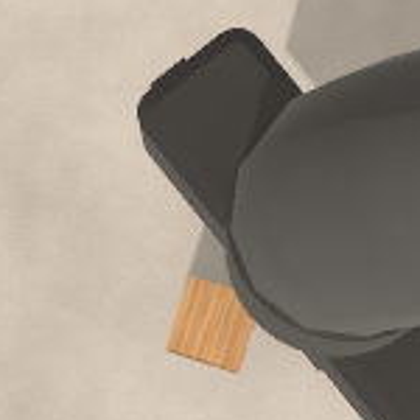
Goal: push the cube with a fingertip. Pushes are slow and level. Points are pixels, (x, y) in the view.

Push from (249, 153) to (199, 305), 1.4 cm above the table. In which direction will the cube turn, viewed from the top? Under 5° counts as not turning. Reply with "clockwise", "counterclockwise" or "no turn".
counterclockwise
